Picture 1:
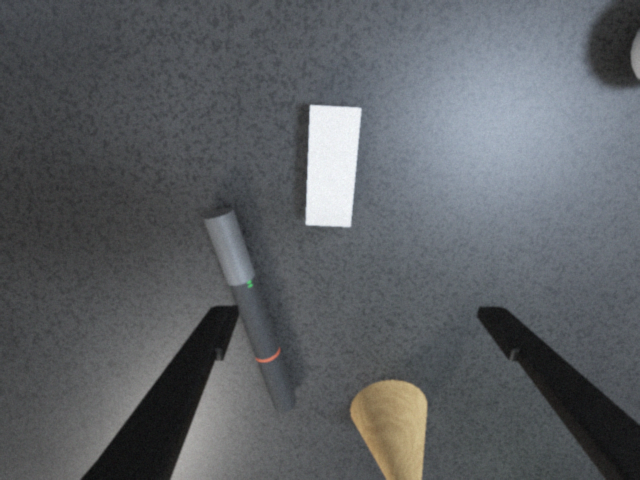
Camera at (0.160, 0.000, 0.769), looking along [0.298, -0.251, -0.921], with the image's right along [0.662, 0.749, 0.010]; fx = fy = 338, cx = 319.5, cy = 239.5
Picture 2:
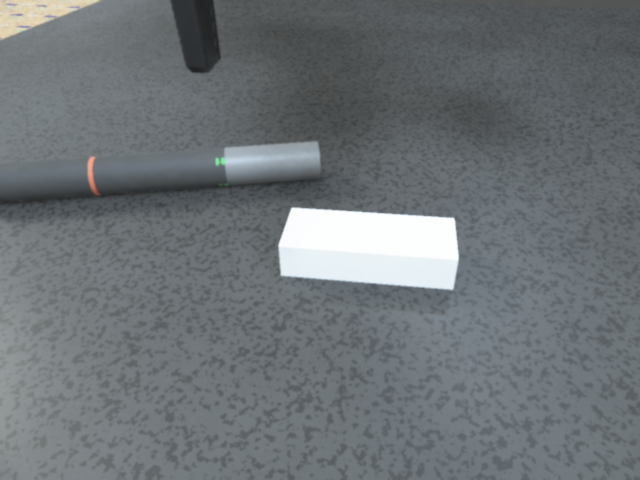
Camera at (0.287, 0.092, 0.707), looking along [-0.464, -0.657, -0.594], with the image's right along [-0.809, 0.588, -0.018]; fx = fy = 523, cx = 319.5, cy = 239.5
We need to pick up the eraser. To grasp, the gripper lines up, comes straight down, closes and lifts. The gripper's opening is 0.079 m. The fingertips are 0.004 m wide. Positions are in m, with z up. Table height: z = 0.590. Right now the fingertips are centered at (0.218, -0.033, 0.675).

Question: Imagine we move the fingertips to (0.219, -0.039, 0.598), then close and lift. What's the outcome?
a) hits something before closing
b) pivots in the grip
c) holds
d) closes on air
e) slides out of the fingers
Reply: d
